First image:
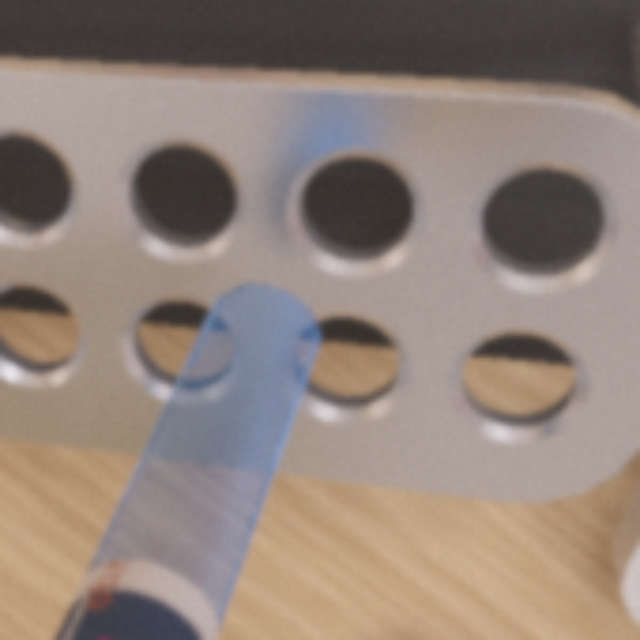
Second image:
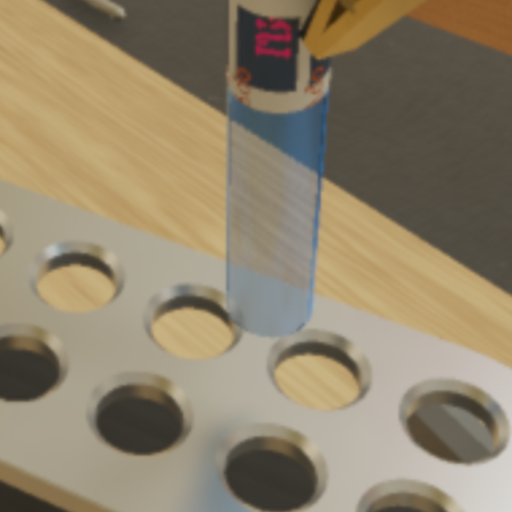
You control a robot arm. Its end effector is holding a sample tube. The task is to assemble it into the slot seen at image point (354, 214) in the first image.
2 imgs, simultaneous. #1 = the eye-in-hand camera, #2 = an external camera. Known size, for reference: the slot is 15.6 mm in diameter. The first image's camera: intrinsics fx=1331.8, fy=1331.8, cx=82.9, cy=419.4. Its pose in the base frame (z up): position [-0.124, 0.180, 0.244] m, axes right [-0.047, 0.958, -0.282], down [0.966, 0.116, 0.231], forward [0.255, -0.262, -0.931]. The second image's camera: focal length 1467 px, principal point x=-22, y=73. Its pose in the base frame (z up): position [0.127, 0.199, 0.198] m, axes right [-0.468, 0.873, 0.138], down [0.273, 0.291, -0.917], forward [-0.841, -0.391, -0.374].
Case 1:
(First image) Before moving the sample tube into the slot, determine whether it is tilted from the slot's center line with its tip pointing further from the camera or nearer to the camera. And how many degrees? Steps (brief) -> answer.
If it were straight, the sample tube would be seen about 30° from end-on
It's seen about 36° from end-on
Its tail end leans 36 - 30 = 6° further from the camera, so its tip points nearer to the camera
Answer: 6° nearer

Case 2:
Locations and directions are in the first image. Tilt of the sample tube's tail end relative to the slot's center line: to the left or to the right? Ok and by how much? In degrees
2° left

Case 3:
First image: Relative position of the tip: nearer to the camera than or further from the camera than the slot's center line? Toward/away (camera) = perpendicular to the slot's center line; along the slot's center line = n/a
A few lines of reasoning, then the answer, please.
The first image: tip at x=264, y=328, slot at x=354, y=214
The second image: tip at x=269, y=306, slot at x=319, y=368
Let g be the gap along the axis, d the offset away from the first image's camera, and s the offset to the right in the first image
s ≈ -6.4 mm
In the first image it looks 16.7 mm out along the axis: 0.42 g + 0.91 d + 0.04 s = 16.7
In the second image it looks 8.2 mm out along the axis: 0.66 g - 0.68 d - 0.31 s = 8.2
Solving: g = 19.4 mm, d = 9.7 mm
Answer: further

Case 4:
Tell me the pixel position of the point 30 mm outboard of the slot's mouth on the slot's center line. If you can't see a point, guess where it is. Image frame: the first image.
x=323, y=319

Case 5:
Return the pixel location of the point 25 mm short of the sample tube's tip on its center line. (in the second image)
x=273, y=205

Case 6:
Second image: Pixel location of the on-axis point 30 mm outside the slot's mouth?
x=341, y=250

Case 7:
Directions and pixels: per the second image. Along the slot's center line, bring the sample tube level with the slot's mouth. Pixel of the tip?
x=257, y=381

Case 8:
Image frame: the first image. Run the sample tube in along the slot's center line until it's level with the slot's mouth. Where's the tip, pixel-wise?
x=289, y=262

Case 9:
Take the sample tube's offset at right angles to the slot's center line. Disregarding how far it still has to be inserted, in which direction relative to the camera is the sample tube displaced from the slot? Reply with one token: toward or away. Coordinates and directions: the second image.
toward

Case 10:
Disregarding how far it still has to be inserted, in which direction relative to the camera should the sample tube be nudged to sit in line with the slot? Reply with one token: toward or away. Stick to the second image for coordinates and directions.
away
